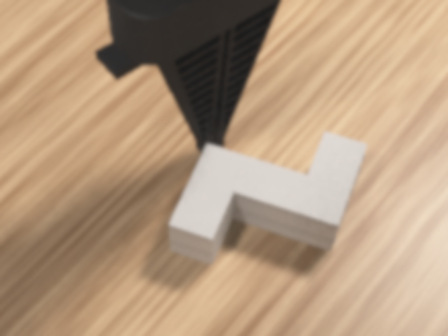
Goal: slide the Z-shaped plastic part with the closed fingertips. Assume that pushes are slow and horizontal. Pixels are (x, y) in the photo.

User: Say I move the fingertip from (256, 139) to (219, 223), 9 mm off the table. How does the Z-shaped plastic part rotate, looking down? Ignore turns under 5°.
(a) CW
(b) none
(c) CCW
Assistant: c
